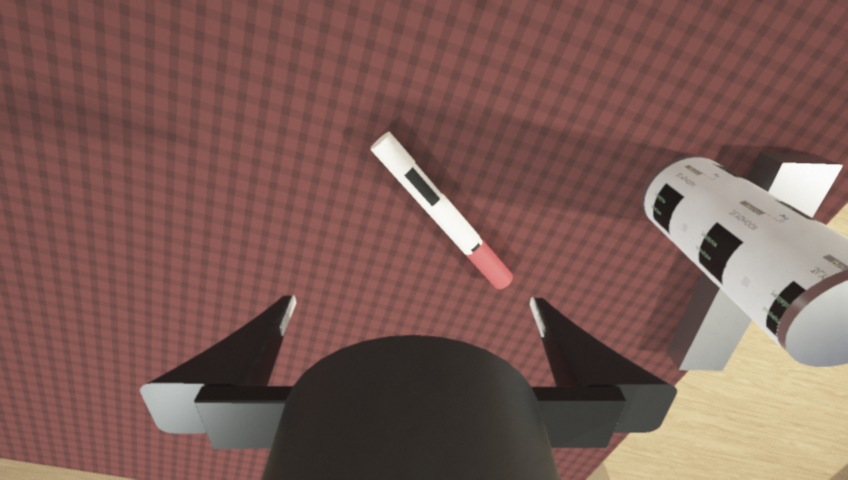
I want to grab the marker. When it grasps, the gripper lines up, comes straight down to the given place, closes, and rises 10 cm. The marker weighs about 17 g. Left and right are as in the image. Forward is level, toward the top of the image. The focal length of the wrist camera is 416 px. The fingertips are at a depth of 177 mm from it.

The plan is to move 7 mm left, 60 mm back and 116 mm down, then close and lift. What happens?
A finger hits the marker on the way in.
